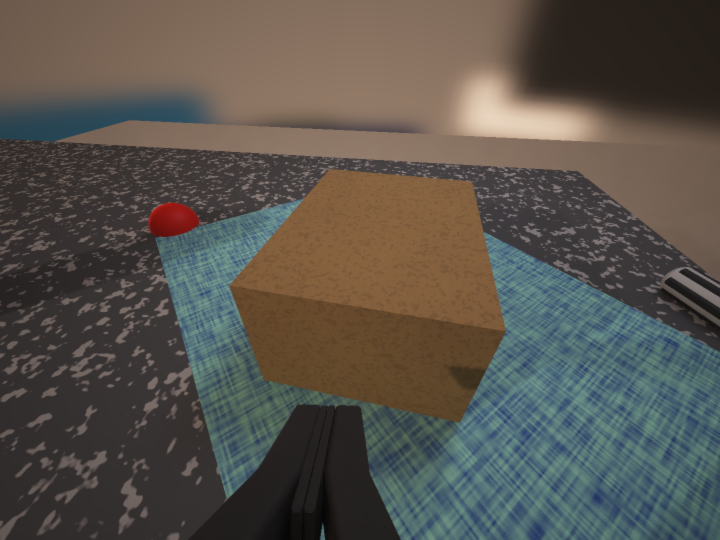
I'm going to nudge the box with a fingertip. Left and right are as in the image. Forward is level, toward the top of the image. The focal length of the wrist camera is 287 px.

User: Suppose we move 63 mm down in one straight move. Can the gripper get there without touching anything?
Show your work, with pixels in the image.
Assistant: Path of the gripper's tip: [327, 426] to [336, 486]
Height above the table: 80 mm to 17 mm
Nothing is in the way.
Answer: Yes
